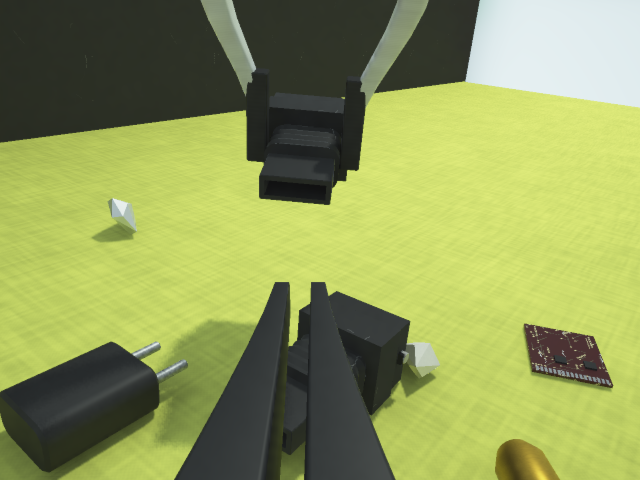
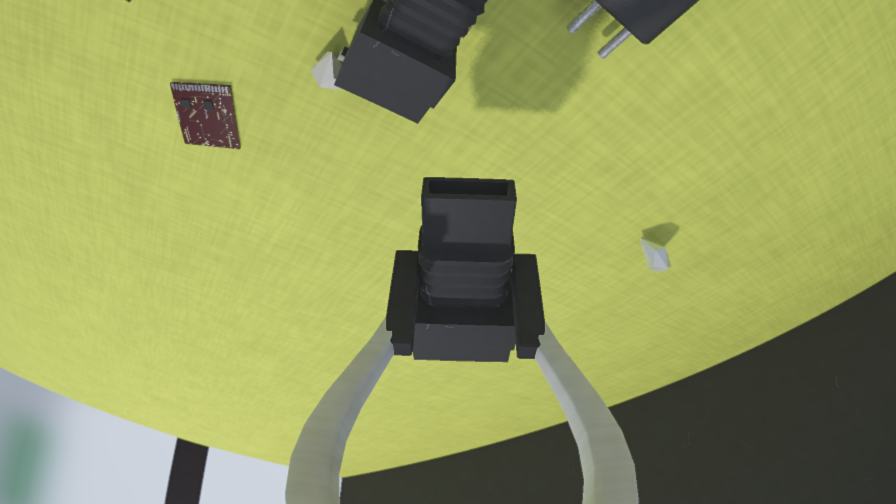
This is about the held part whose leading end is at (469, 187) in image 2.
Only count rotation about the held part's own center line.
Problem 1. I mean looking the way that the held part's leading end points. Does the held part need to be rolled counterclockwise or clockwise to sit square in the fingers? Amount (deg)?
0°

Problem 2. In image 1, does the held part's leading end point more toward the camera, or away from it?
Toward
